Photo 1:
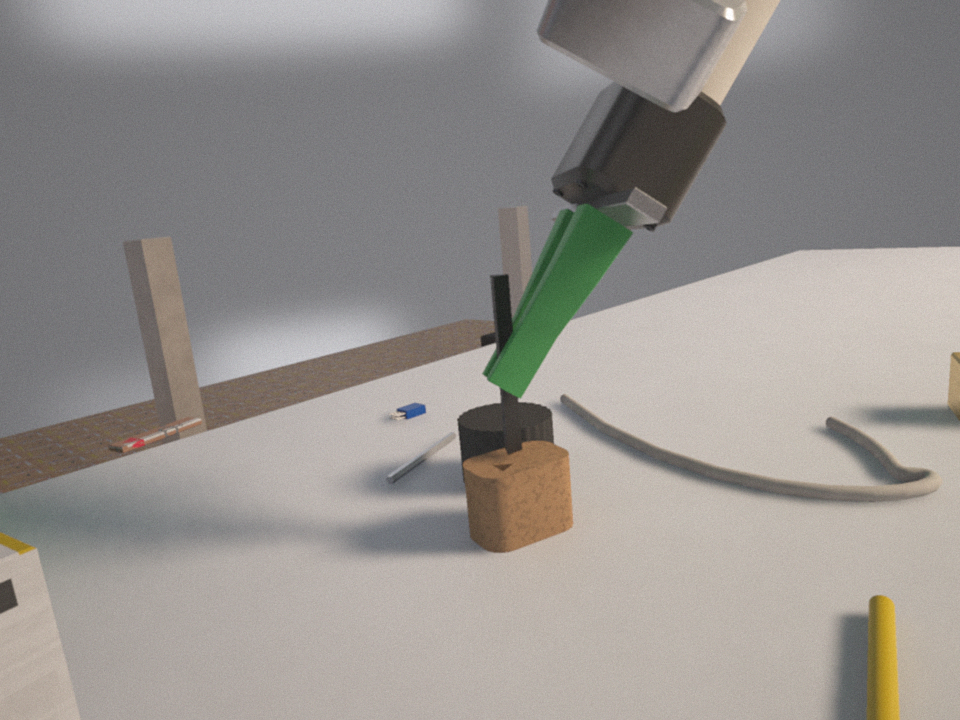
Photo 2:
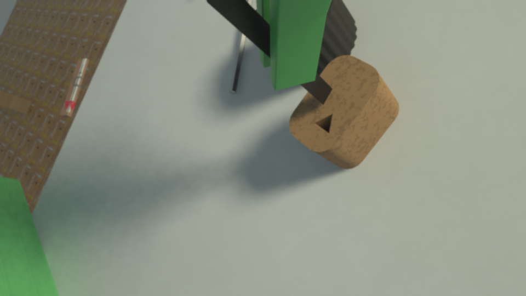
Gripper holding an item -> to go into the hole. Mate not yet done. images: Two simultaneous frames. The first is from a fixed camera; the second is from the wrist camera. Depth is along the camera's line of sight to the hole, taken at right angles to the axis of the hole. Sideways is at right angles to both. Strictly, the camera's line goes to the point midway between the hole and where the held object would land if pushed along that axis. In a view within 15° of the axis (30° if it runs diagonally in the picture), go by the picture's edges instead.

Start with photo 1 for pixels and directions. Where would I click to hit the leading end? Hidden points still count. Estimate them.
[511, 451]

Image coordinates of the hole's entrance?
[502, 466]

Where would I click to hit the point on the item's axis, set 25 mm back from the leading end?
[507, 393]

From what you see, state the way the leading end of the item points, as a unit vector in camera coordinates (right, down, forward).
[0.09, 0.97, 0.22]

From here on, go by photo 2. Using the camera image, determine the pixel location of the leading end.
[323, 95]

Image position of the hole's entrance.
[325, 123]

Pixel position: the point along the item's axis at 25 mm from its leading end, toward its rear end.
[295, 69]

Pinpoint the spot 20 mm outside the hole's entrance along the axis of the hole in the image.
[303, 105]

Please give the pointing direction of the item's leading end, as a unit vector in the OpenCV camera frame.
[0.55, 0.27, 0.79]

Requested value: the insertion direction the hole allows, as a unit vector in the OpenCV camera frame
[0.55, 0.27, 0.79]

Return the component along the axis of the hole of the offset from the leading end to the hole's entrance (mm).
2 mm

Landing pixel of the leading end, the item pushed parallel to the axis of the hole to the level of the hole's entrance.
[325, 97]

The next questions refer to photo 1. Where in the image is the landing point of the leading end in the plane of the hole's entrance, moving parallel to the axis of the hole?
[512, 455]

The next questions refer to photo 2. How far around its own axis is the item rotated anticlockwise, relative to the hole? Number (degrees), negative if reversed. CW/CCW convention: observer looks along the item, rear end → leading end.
-22

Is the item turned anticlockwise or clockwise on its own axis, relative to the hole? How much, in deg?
Clockwise, 22°

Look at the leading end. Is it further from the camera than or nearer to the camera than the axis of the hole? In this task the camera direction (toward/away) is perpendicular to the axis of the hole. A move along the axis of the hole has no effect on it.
Further
